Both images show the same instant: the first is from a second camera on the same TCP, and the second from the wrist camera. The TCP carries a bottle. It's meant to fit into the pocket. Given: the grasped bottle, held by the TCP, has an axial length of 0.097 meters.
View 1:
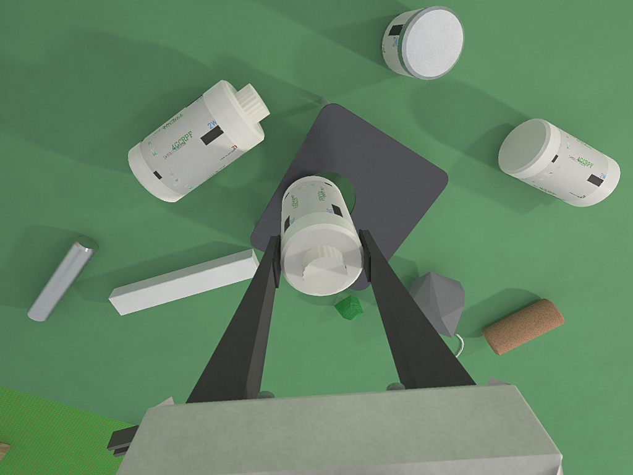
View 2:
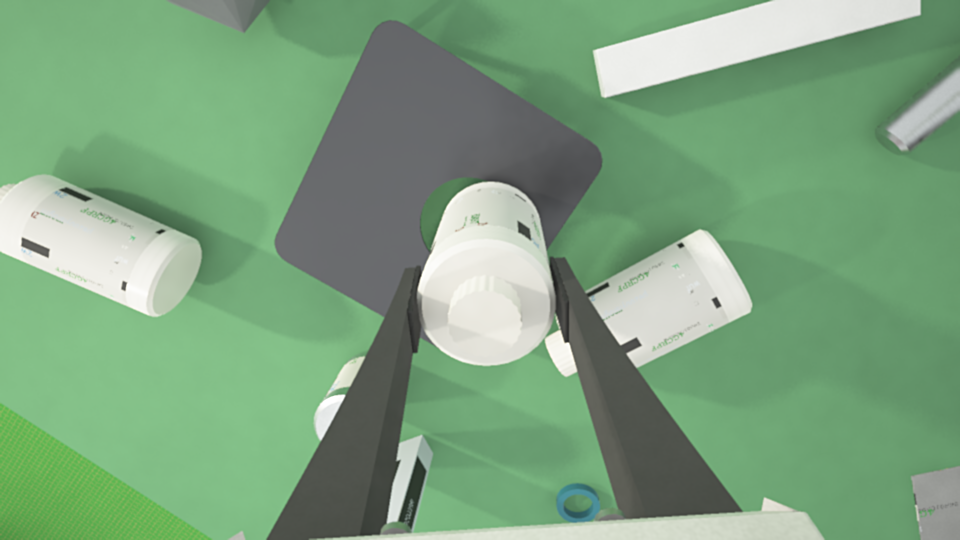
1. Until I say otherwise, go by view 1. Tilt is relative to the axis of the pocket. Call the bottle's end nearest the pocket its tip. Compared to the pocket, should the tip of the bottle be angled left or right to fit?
Left.
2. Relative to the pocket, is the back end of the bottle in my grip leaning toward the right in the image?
No
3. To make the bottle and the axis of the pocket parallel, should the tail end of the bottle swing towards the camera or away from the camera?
away
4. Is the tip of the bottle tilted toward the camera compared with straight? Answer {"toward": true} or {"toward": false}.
{"toward": false}
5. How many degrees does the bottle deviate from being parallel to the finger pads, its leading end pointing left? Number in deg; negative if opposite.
3
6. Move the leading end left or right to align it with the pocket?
right
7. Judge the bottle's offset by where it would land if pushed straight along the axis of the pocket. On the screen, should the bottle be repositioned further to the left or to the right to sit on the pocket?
It should be repositioned further to the right.
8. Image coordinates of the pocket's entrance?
(325, 201)
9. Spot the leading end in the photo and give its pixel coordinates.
(312, 204)
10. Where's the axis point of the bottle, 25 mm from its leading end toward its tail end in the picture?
(314, 218)
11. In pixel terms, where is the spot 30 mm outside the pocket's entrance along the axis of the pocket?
(332, 218)
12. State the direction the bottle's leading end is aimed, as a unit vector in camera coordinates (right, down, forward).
[-0.08, -0.46, 0.88]
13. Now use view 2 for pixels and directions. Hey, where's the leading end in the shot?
(490, 229)
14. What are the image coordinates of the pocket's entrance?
(468, 226)
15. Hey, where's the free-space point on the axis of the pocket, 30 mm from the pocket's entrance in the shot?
(461, 245)
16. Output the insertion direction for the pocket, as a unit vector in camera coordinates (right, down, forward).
[0.09, -0.34, 0.94]
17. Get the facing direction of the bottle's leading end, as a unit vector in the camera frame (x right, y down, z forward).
[0.04, -0.37, 0.93]
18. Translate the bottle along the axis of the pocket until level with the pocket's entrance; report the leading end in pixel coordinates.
(491, 227)
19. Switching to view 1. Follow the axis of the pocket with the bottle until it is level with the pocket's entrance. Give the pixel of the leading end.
(311, 202)
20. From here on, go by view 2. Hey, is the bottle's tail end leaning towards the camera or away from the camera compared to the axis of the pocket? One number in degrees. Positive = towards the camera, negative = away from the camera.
-1
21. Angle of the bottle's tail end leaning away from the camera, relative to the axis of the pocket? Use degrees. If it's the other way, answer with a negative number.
1
